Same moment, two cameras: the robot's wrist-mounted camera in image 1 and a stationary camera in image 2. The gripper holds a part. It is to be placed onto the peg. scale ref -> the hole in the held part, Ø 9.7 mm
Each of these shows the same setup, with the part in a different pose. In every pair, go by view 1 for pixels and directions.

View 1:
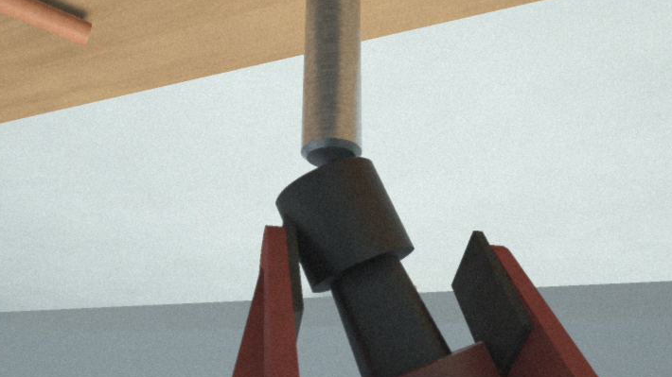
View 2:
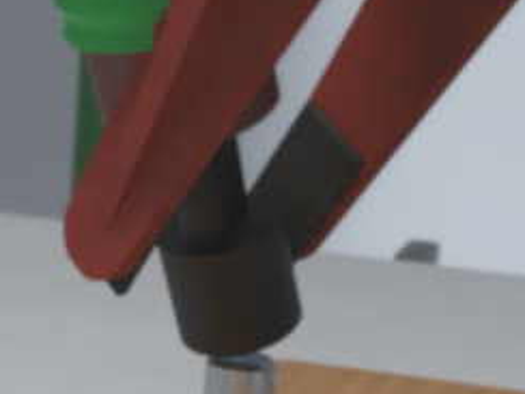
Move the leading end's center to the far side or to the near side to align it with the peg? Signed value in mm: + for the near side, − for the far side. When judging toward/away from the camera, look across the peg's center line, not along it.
1.3
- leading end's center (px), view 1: (323, 183)
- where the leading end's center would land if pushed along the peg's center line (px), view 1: (323, 161)
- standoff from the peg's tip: 3.7 mm

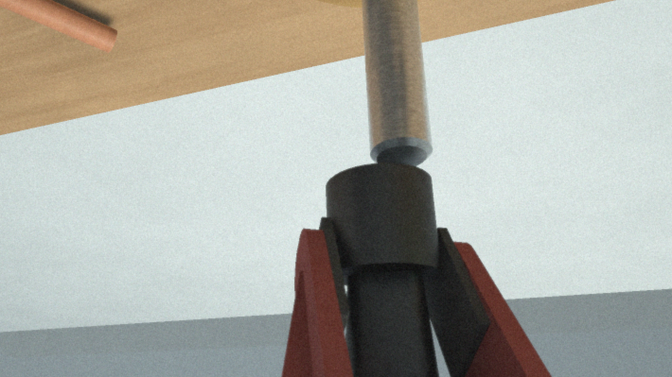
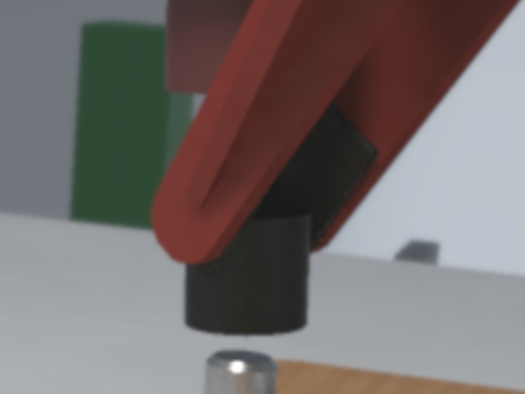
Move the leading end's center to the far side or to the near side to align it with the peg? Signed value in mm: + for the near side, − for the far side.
1.5
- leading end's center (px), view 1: (377, 183)
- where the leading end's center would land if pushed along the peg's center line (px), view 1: (376, 164)
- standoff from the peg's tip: 3.2 mm

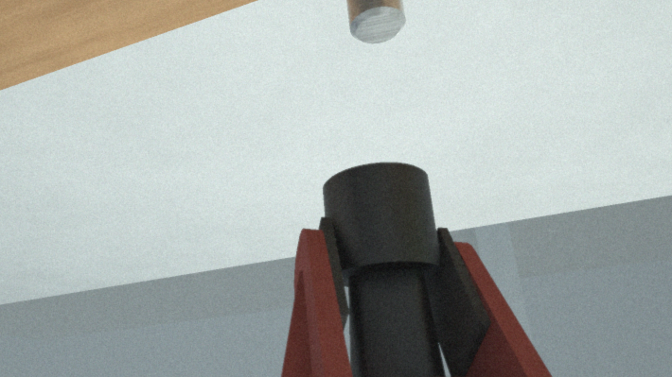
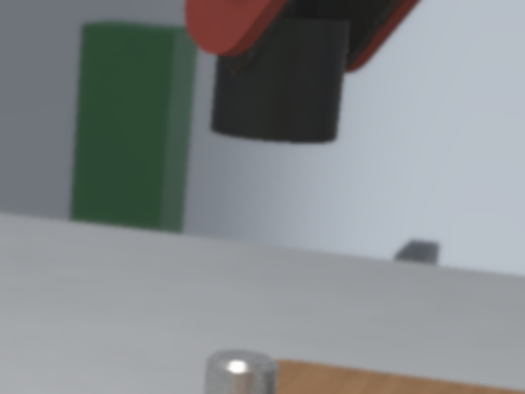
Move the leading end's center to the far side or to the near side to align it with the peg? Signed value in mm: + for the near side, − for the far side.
0.3
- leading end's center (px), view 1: (374, 183)
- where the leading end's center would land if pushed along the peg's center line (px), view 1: (356, 35)
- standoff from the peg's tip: 27.4 mm

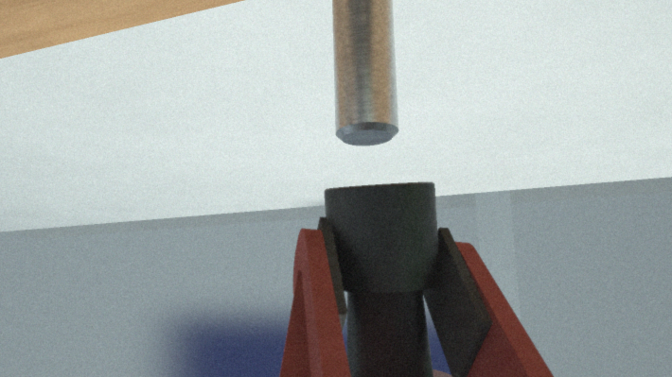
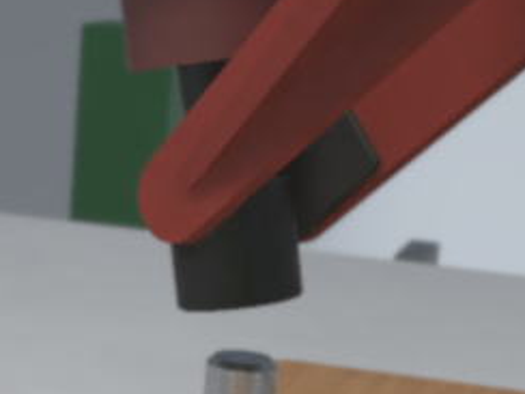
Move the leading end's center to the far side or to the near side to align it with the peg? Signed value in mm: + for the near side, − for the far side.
0.5
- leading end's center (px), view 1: (378, 185)
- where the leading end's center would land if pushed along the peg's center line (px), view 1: (376, 138)
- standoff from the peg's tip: 7.2 mm

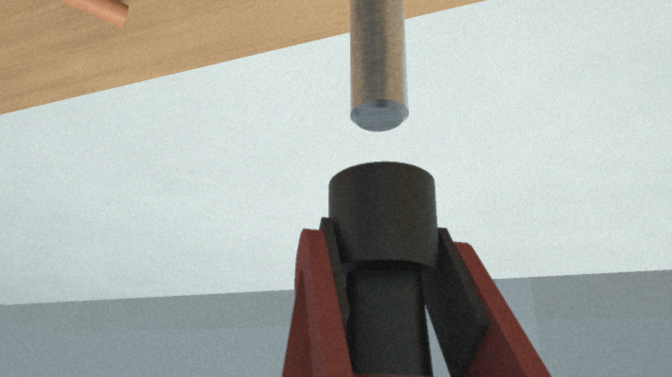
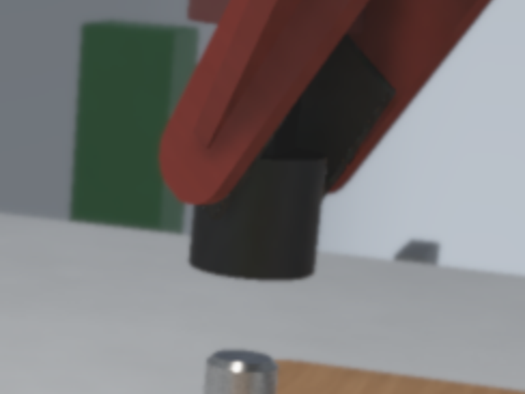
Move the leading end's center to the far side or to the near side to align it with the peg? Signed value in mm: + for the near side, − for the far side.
0.0
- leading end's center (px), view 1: (380, 183)
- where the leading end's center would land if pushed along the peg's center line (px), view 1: (379, 120)
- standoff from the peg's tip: 11.3 mm

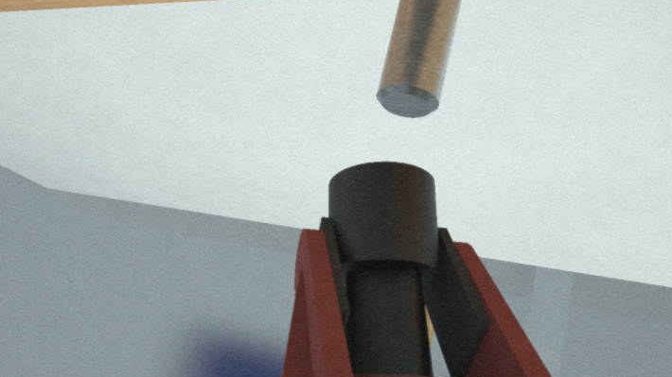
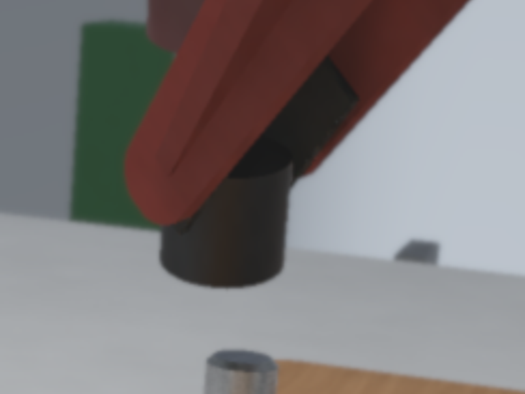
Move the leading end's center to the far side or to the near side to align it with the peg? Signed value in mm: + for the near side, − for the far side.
5.0
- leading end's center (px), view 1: (380, 183)
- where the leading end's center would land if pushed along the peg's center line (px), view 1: (395, 119)
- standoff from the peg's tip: 11.1 mm
